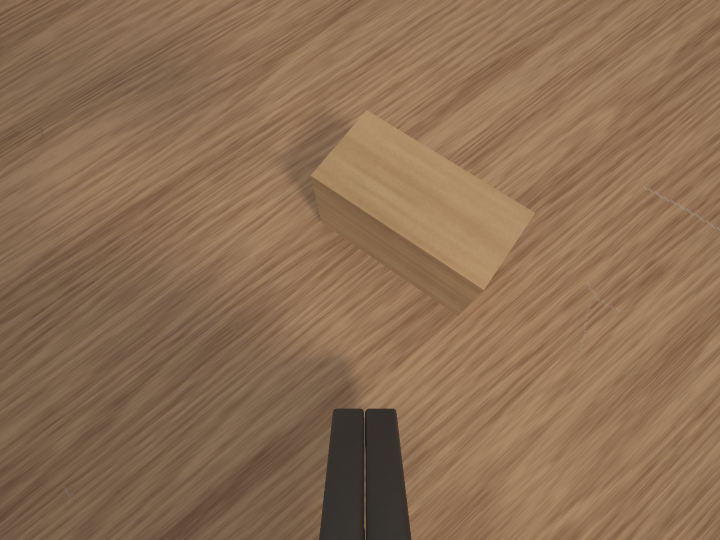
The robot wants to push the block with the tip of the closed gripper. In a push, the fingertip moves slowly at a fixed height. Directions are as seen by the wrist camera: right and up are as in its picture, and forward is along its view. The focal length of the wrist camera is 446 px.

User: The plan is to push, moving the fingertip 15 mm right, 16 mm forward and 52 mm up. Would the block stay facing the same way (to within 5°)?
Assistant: No.
